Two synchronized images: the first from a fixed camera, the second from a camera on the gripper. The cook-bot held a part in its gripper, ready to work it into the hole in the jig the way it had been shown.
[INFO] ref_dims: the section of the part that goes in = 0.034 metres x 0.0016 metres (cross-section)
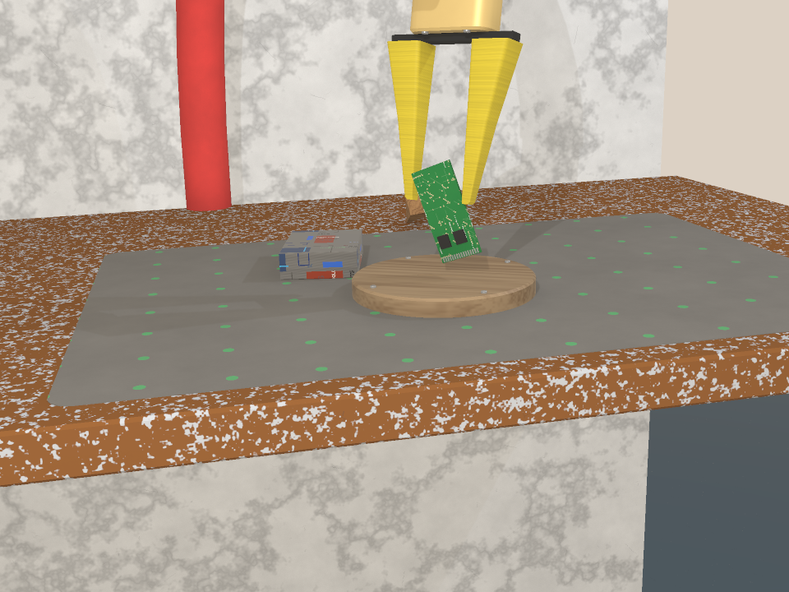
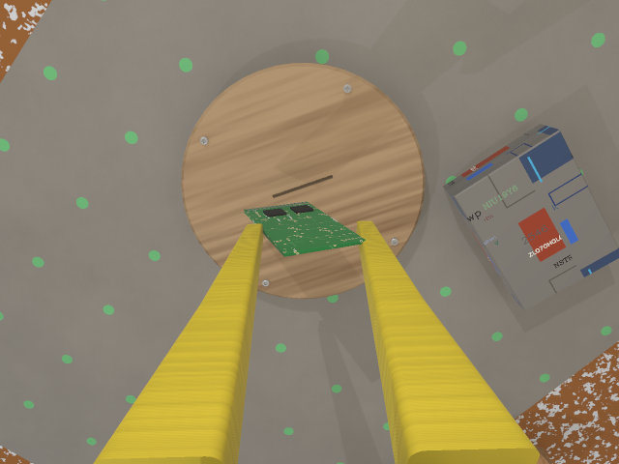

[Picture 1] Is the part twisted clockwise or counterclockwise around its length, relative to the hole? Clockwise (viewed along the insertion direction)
clockwise

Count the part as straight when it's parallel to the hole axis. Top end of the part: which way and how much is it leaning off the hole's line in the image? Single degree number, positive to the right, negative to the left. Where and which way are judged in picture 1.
-18°

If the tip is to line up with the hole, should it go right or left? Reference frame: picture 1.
left

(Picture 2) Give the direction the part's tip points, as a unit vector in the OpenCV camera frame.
[-0.35, -0.28, 0.89]

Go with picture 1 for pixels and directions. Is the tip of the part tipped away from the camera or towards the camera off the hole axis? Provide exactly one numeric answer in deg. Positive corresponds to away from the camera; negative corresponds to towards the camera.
-8

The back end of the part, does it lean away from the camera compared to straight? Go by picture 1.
Yes

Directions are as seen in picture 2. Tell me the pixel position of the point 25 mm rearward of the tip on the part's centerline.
[291, 219]

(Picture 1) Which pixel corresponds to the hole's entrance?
[441, 275]

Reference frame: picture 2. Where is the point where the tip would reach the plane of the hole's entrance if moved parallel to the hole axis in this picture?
[277, 199]

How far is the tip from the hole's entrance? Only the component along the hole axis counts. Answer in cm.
1.3 cm

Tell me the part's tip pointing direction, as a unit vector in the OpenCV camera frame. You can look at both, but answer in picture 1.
[0.34, 0.94, 0.10]

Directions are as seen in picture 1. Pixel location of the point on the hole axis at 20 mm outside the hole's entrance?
[440, 248]

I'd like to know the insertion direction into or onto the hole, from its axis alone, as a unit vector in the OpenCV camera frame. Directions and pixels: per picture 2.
[-0.01, -0.36, 0.93]

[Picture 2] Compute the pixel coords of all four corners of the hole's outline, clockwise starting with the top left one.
[272, 195], [332, 174], [333, 177], [273, 198]

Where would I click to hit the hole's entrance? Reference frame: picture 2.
[302, 186]

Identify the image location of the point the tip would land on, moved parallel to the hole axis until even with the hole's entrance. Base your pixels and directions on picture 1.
[462, 275]

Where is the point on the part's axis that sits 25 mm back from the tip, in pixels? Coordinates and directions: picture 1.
[450, 224]

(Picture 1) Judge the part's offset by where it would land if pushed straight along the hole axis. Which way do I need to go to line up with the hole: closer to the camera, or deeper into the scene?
Deeper into the scene.

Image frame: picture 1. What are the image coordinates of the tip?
[462, 257]

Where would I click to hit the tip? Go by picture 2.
[276, 206]

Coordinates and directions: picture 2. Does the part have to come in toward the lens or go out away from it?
in
